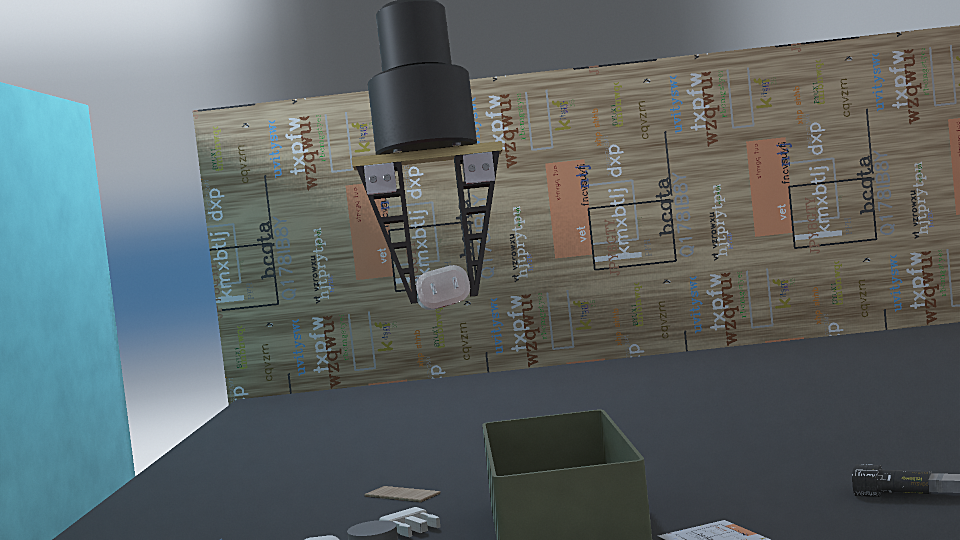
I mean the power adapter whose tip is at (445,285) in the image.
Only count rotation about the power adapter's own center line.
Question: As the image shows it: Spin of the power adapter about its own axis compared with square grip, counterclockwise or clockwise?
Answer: counterclockwise
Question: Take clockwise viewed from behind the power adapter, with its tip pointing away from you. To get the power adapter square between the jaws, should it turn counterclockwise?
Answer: yes
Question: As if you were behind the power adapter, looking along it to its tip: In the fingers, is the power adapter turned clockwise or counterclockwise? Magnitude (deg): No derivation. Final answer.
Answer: clockwise, 9°
